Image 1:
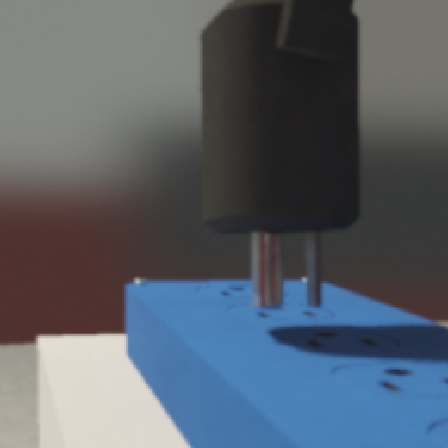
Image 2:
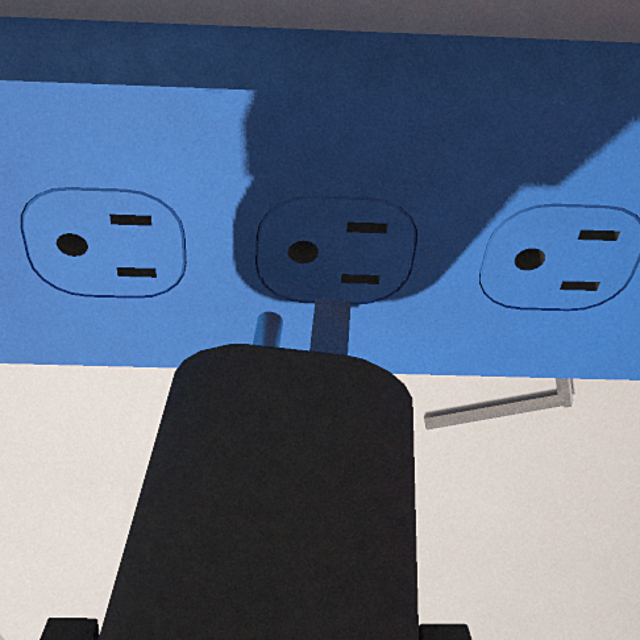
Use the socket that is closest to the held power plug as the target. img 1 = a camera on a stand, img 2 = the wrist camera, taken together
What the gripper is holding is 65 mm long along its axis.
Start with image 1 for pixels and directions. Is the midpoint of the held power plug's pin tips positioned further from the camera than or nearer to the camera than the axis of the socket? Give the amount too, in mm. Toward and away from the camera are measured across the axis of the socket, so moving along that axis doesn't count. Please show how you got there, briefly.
Image 1: tip at (280, 306), socket at (333, 338)
Image 2: tip at (302, 321), socket at (335, 253)
Let g be the gap along the axis, d the offset away from image 1's camera, and s the offset to the right in image 1
s ≈ -12.2 mm
In image 1 it looks 6.8 mm out along the axis: 0.98 g + 0.17 d + 0.01 s = 6.8
In image 2 it looks -6.8 mm across the axis (right is positive): -0.9 d + 0.43 s = -6.8
Solving: g = 6.8 mm, d = 1.7 mm
Final answer: Further, 1.7 mm

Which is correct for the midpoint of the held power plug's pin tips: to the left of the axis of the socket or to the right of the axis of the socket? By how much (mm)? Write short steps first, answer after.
Tip at (280, 306), socket at (333, 338)
Gap along the axis ≈ 6.6 mm
Pushed straight in, it lands at (279, 335)
Its miss has a component of 54.2 px to the left
Scale that way ≈ 4.43 px/mm
Offset = 54.2 / 4.43 = 12.2 mm
Final answer: Left, 12.2 mm

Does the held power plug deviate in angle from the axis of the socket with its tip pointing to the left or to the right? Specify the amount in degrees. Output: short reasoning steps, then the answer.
Tip at (280, 306)
50 mm back along its center line: (277, 83)
If it were straight, that would be at (286, 80)
The difference has a component of 9.3 px to the left
At about 4.53 px/mm, that's 9.3 / 4.53 = 2.1 mm
Its rear end leans asin(2.1 / 50) = 2° that way, so its tip points to the right
Final answer: Right, 2°

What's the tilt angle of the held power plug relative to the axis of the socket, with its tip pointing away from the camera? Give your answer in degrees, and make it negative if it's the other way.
-5

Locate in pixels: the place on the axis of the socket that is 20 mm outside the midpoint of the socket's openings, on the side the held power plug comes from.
(336, 249)

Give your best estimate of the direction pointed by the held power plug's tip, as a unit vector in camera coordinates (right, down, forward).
[0.01, 1.00, 0.05]

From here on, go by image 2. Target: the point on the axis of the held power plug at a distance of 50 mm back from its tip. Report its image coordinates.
(265, 614)

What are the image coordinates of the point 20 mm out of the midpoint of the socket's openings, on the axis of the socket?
(340, 339)

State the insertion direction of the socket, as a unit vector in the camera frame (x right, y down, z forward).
[-0.01, -0.59, 0.81]

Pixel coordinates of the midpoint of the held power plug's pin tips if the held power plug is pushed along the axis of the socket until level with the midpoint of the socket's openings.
(302, 295)

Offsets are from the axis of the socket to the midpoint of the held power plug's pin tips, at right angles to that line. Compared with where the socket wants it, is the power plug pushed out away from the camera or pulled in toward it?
Pushed out

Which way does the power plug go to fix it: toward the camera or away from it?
Toward the camera, 10.5 mm.
